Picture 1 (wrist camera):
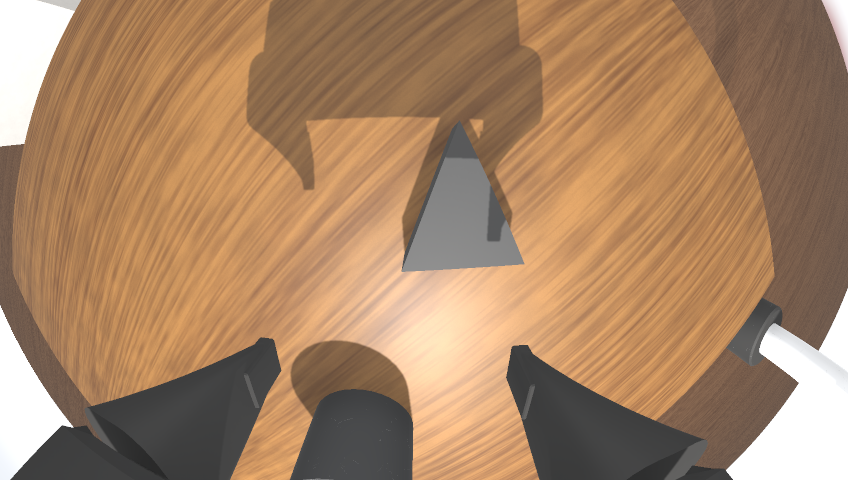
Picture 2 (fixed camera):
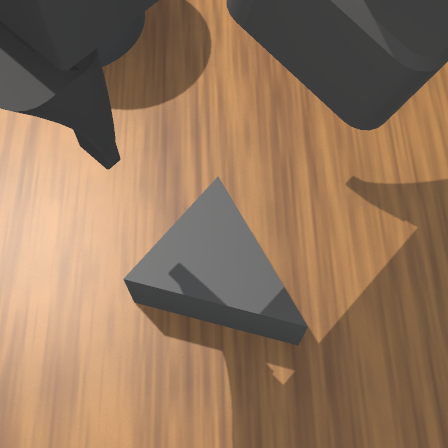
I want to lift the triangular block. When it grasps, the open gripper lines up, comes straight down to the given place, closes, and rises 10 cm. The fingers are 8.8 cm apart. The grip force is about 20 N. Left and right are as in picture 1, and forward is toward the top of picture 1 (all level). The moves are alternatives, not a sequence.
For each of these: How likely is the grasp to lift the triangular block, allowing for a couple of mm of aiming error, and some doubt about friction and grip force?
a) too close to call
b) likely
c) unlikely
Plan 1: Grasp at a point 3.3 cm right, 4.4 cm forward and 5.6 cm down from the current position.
c
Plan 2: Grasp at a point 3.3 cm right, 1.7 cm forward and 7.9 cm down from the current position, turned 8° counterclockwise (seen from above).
b
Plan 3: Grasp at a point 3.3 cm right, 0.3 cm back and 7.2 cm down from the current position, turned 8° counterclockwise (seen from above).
c
